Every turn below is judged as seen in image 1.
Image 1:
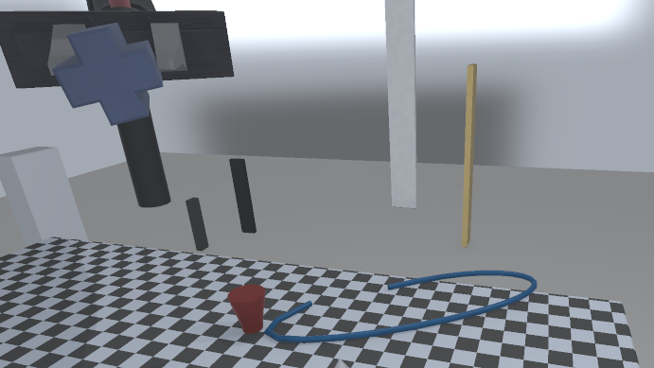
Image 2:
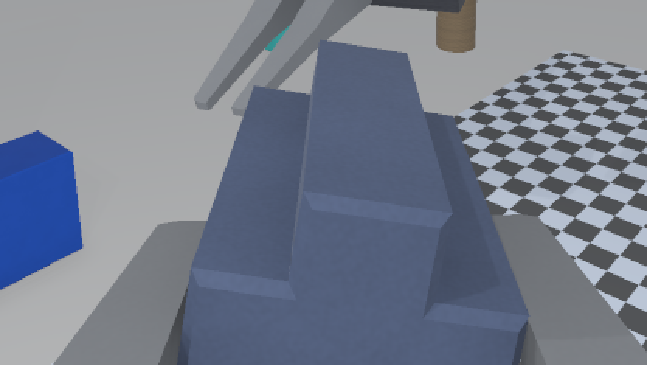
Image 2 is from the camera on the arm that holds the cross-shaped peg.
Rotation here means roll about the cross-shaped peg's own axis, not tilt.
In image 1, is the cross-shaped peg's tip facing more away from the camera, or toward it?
Toward

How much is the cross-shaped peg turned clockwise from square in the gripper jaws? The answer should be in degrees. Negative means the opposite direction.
-10

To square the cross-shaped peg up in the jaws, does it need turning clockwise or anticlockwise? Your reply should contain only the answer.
Clockwise
